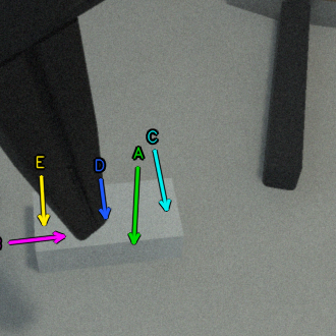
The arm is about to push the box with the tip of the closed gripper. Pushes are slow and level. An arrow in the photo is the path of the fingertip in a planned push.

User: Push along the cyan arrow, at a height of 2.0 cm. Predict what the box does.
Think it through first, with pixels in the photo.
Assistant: The push goes from (154, 150) to (166, 209).
In the photo, it goes mostly down.
The center of mass is at (106, 224). Projected to the push's height, it's at (106, 218).
The push's line passes right of the center of mass.
Pushing down, right of the center of mass, turns it clockwise.
Answer: It slides, and turns clockwise by about 20° (seen from above).
